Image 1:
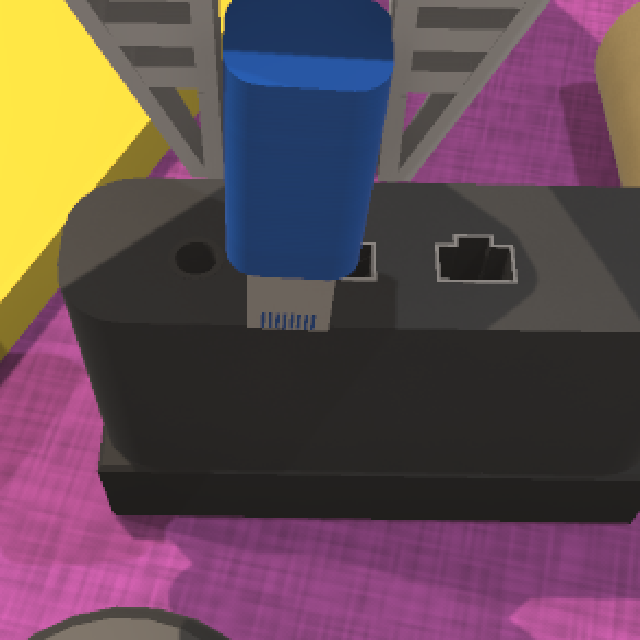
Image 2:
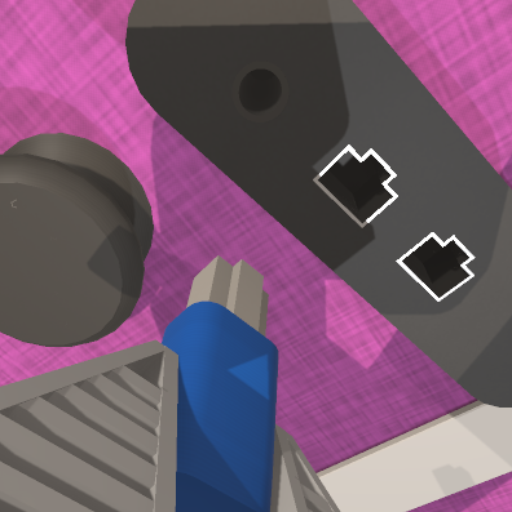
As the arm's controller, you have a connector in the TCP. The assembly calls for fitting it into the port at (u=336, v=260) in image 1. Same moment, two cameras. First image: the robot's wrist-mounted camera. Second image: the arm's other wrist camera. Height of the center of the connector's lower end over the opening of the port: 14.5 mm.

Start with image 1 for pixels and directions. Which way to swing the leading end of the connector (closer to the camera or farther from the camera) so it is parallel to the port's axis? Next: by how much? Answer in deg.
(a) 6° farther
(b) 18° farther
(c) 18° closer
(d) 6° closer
d

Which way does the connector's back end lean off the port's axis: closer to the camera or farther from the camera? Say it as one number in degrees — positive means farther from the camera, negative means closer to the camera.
-6

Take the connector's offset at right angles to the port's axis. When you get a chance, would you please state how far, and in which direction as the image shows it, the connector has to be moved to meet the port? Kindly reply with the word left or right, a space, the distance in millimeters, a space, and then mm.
right 7.2 mm

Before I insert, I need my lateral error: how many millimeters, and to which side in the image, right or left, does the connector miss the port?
7.2 mm, left

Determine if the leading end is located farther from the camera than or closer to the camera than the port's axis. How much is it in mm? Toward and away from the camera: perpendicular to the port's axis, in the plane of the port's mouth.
23.8 mm closer

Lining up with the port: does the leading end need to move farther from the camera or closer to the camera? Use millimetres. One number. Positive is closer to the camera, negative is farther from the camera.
-23.8

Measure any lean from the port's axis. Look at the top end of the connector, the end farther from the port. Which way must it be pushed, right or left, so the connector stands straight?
Left

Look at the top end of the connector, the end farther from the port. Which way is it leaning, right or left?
Right
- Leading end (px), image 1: (287, 310)
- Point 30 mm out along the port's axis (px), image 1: (346, 100)
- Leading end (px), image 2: (231, 285)
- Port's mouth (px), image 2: (355, 188)
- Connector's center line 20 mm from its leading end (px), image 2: (218, 366)
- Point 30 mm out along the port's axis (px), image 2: (382, 267)
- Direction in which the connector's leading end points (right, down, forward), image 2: [0.10, -0.68, 0.72]
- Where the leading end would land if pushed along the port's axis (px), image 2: (236, 248)
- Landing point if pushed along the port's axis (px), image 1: (287, 373)

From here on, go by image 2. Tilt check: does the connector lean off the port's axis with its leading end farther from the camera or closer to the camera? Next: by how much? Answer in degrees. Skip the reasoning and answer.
6° closer

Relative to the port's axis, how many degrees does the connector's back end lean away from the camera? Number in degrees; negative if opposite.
+6

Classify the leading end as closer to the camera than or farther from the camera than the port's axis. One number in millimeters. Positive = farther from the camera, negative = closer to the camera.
+9.5
